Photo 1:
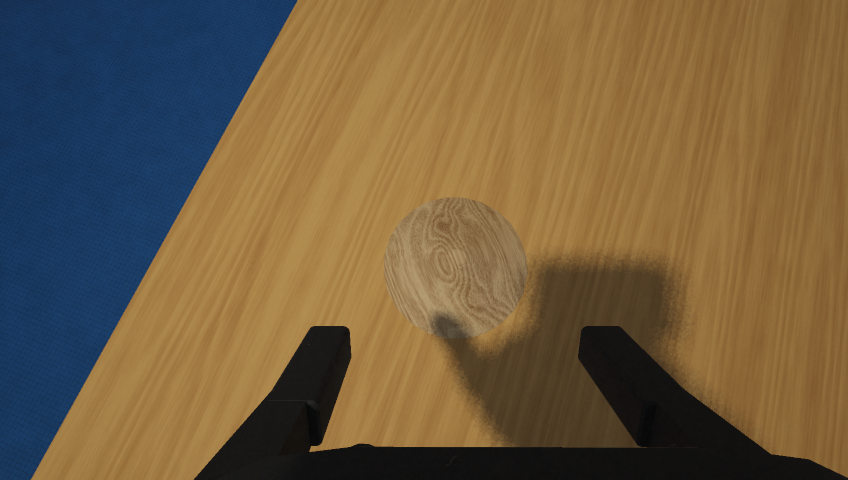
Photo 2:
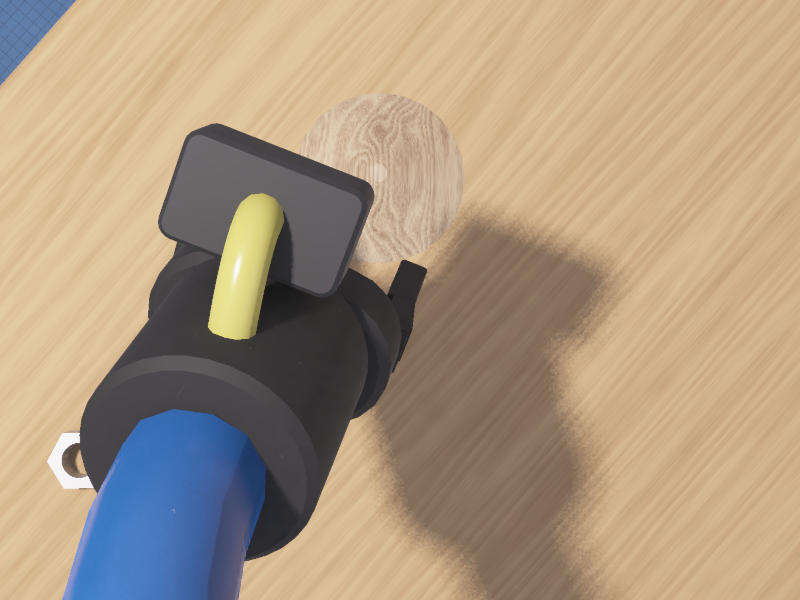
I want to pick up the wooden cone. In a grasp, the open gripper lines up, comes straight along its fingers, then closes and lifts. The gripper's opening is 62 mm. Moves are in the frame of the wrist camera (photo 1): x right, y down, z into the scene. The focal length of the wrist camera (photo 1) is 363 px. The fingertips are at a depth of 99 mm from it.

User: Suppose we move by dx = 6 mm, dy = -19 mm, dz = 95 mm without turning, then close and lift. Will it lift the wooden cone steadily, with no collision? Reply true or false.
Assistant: false

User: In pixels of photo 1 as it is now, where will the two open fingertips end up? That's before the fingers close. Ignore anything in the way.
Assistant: [398, 256] and [514, 256]

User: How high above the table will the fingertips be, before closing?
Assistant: 12 mm
